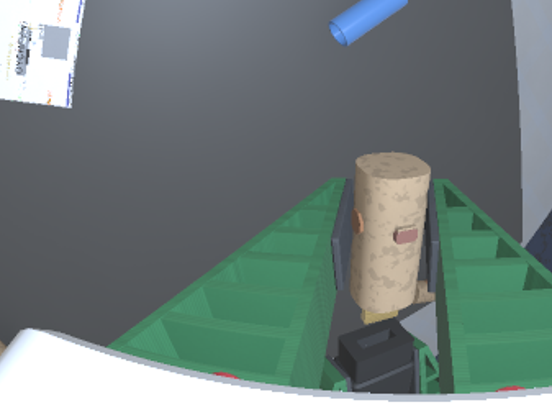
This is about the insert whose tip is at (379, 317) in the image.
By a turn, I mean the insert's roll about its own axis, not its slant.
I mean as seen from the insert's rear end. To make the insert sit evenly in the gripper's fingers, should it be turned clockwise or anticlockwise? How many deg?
clockwise, 29 deg
